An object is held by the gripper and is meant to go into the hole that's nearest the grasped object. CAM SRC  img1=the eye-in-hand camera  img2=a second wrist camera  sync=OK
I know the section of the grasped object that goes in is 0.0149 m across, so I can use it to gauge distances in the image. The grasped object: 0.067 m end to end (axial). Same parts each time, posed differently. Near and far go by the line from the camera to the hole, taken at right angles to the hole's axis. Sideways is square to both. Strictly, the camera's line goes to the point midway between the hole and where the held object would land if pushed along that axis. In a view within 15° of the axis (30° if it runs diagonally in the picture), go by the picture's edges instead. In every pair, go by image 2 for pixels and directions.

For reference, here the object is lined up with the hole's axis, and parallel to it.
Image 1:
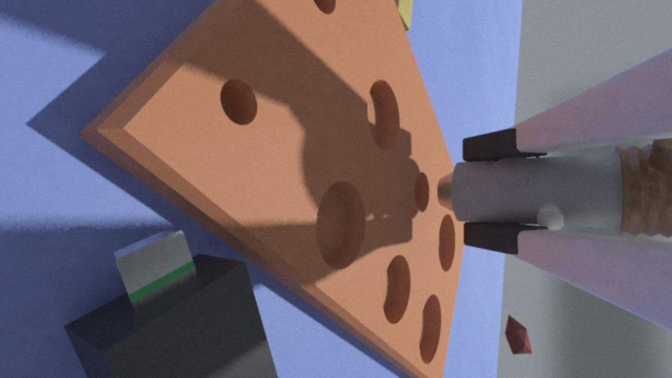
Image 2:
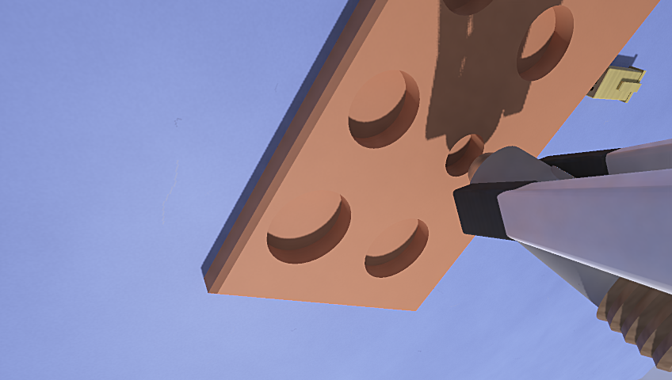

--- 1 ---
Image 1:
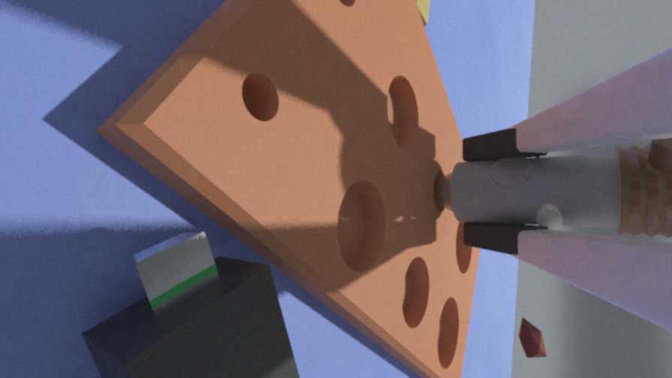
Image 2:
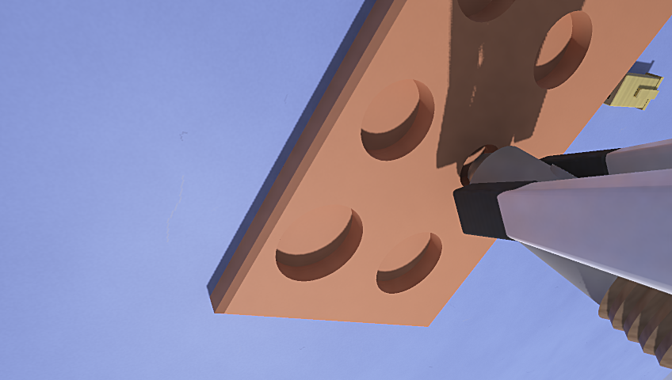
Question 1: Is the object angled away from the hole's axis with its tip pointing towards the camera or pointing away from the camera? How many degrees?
0 deg

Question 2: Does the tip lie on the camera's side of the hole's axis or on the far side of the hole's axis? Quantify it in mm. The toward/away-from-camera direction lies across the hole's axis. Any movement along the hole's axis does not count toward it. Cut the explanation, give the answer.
0.1 mm to the camera's side
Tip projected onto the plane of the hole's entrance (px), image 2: (479, 167)

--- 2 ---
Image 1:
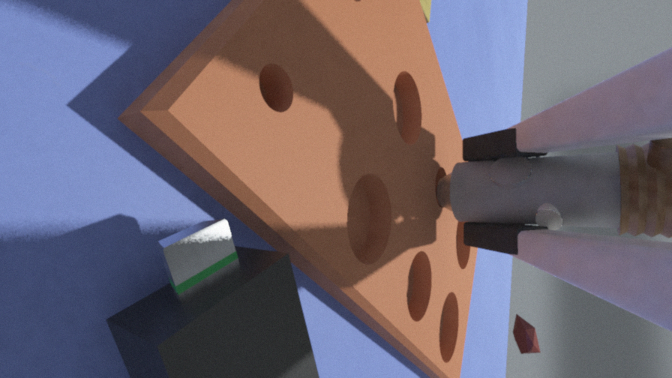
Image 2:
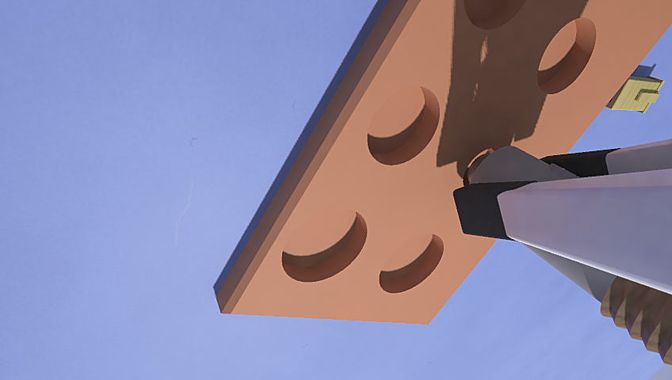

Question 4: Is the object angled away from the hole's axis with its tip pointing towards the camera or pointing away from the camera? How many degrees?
1 deg away

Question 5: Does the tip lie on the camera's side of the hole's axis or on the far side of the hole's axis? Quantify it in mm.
2.4 mm to the camera's side
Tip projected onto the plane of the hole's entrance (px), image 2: (479, 167)

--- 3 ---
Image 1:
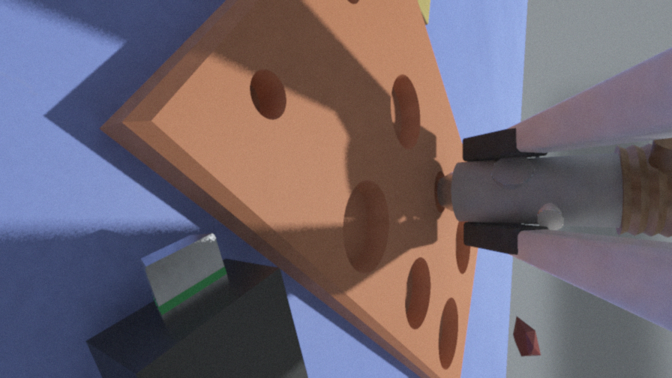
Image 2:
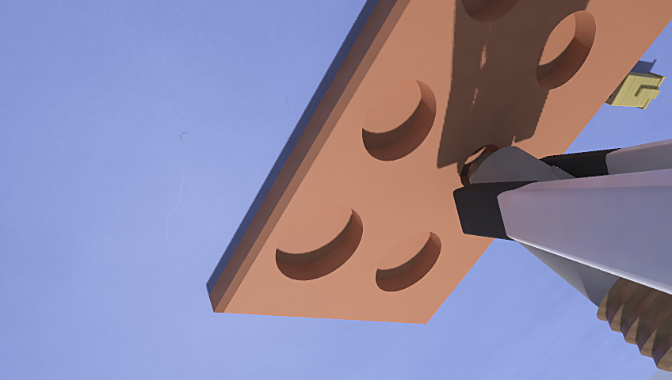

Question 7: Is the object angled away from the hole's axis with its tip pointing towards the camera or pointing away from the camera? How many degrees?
0 deg

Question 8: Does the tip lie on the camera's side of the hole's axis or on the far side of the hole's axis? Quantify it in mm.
0.0 mm
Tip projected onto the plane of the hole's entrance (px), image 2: (480, 166)

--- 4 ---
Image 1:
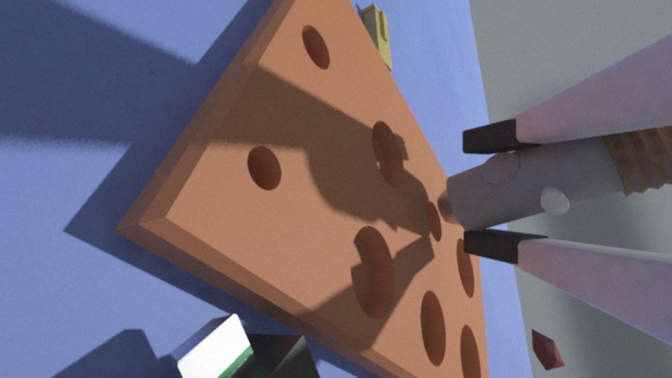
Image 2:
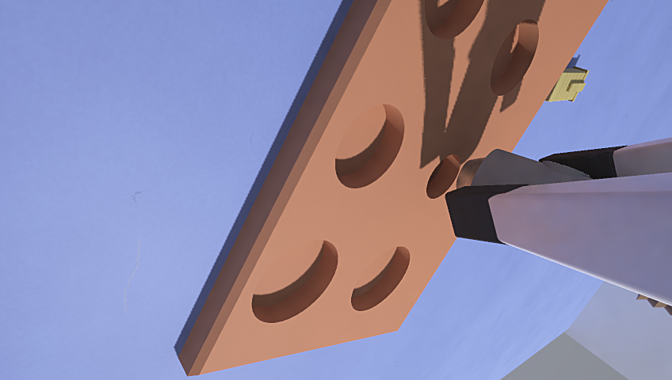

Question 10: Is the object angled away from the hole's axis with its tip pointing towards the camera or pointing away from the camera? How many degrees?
3 deg towards

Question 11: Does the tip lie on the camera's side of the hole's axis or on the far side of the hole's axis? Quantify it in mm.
1.8 mm to the far side
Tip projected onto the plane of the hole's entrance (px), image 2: (452, 168)
